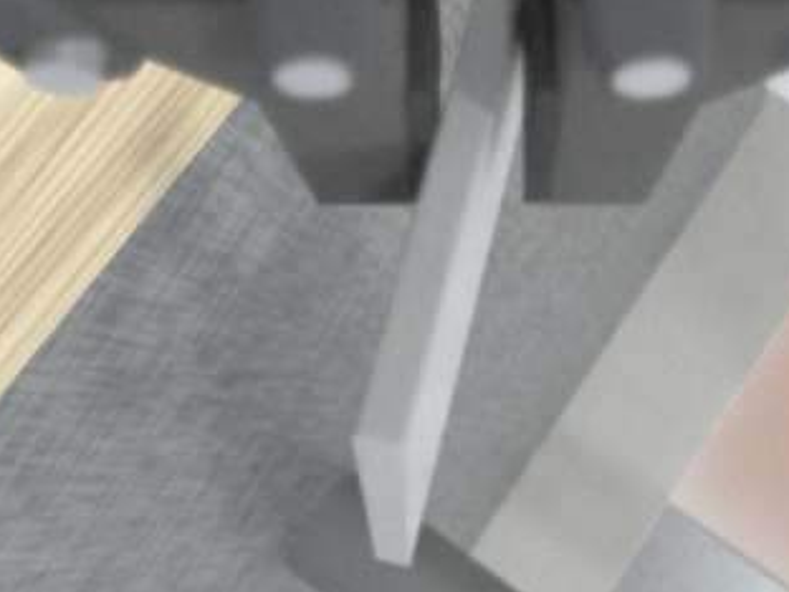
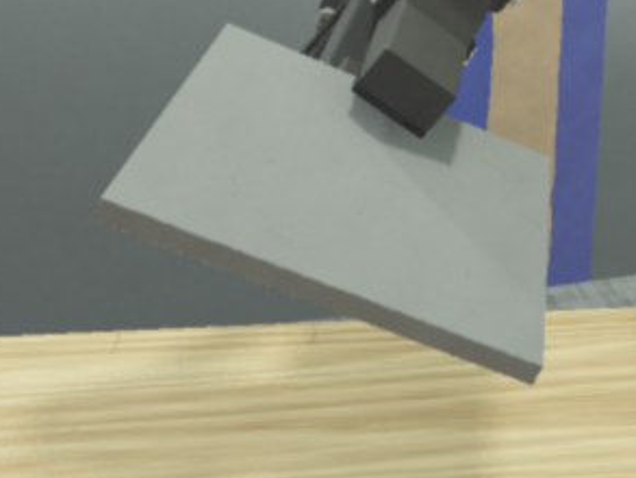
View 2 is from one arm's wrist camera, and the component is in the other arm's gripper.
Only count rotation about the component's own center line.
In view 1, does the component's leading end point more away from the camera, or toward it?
Away
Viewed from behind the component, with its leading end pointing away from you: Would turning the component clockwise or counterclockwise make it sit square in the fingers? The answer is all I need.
Counterclockwise
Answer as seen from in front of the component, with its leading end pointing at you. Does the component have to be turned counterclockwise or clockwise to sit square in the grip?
Clockwise
